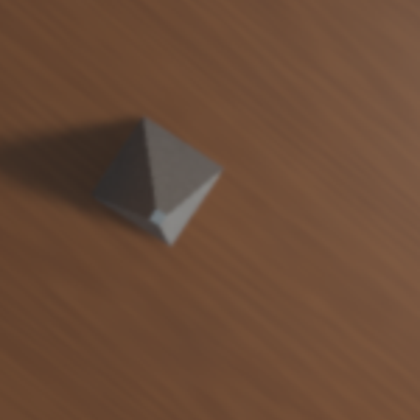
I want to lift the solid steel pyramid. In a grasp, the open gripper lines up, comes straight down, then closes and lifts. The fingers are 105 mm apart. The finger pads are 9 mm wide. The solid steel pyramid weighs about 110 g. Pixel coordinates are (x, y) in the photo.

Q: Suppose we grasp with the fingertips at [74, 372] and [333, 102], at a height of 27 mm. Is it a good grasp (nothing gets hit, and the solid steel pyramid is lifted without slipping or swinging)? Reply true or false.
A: false
